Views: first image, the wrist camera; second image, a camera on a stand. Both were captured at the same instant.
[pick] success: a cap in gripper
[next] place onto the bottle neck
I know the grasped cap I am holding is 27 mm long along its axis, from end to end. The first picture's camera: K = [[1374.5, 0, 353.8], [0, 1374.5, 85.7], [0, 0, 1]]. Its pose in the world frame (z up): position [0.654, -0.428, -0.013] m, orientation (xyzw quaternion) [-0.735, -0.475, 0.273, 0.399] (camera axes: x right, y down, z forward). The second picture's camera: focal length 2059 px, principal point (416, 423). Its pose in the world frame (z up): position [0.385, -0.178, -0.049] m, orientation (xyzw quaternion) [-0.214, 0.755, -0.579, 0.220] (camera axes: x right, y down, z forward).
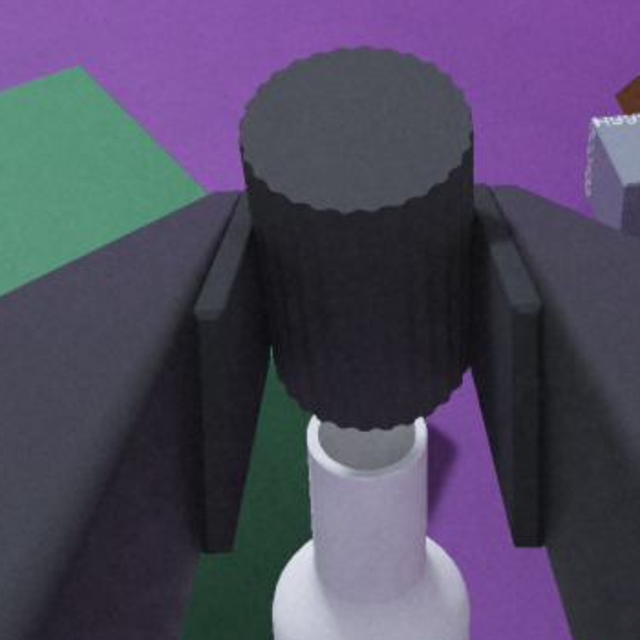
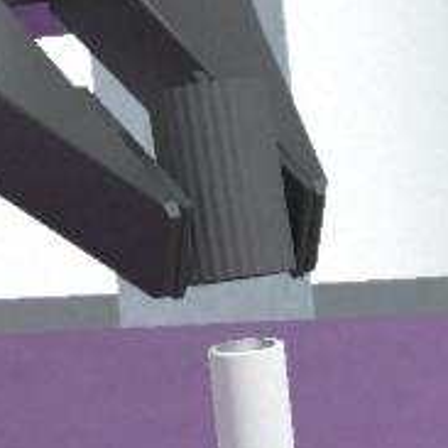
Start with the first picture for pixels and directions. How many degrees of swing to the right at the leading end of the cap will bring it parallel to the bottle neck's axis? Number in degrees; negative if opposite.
-2
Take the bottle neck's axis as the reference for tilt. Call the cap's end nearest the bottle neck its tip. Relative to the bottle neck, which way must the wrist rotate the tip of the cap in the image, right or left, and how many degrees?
Left, 2 degrees
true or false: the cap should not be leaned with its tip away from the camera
true
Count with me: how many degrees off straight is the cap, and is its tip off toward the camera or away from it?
11 degrees, away from the camera.
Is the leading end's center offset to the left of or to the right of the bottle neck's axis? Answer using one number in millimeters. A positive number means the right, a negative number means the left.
1
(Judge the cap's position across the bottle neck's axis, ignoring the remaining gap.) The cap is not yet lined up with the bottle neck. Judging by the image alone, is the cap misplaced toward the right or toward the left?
Toward the right
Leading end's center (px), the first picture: (372, 345)
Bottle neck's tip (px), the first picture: (367, 432)
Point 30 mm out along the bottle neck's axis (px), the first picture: (360, 155)
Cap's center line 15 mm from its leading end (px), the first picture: (363, 230)
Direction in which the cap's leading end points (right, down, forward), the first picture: [0.05, 0.73, 0.68]
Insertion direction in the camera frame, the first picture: [0.02, 0.85, 0.53]
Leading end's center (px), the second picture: (236, 278)
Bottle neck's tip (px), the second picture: (245, 346)
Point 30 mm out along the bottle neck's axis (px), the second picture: (223, 133)
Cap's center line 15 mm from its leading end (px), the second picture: (219, 172)
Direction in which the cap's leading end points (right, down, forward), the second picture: [0.15, 0.99, 0.05]
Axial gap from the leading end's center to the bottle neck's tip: 10 mm
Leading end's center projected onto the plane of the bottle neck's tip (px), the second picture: (243, 347)
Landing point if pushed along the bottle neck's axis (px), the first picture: (373, 427)
